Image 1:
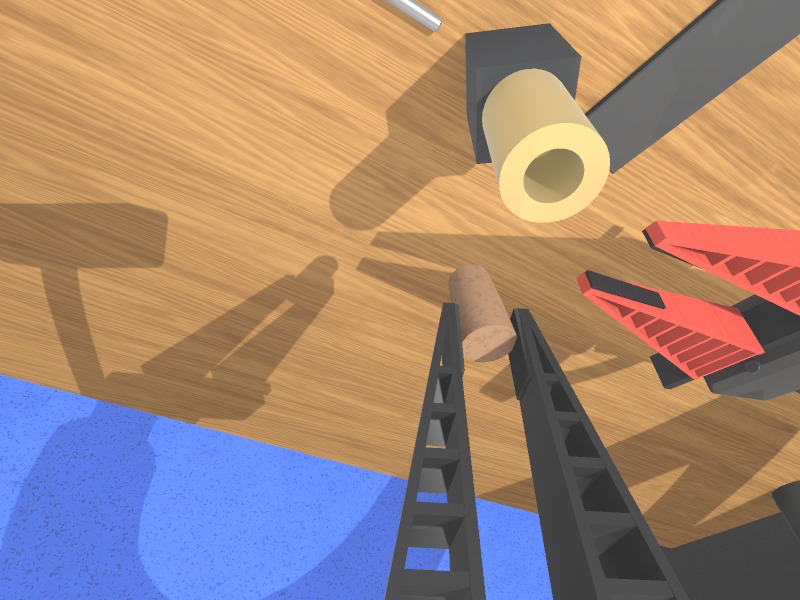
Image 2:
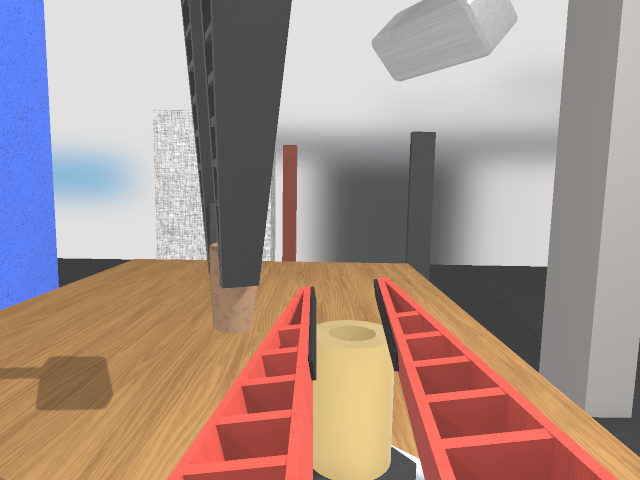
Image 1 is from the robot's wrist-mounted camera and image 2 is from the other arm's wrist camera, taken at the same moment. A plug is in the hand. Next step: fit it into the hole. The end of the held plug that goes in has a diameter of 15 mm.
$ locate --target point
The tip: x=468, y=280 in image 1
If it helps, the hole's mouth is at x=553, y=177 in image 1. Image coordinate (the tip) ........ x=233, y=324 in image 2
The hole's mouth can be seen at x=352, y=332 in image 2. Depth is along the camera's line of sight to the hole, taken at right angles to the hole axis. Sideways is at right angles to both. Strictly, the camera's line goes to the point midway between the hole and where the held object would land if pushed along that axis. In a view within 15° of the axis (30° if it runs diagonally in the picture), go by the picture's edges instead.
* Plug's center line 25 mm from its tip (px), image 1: x=487, y=339
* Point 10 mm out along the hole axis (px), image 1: x=562, y=196
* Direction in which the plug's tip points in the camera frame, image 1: [-0.11, -0.70, 0.71]
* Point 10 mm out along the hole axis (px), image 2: x=353, y=303
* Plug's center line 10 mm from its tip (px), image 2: x=233, y=296
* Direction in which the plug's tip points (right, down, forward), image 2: [-0.07, 0.97, 0.24]
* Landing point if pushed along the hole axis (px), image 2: x=233, y=330
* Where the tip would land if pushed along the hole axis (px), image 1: x=467, y=275
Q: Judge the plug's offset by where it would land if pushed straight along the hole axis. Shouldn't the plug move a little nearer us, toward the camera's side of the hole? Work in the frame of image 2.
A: Yes
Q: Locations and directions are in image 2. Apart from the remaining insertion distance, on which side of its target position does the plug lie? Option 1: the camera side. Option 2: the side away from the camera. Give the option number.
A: 2
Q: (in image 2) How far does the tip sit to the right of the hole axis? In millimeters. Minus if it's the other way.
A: -39.9
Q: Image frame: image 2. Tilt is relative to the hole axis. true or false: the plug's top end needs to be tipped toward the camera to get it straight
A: false
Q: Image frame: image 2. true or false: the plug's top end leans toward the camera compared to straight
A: true
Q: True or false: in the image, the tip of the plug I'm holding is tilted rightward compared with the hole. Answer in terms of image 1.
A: False
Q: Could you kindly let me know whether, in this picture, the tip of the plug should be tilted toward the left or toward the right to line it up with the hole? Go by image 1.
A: The tip should be tilted toward the right.
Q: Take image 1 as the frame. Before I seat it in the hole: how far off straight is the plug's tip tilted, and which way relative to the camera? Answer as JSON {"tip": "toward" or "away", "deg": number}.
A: {"tip": "toward", "deg": 3.5}
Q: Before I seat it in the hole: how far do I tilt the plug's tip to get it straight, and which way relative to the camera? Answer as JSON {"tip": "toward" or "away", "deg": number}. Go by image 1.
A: {"tip": "away", "deg": 3.5}
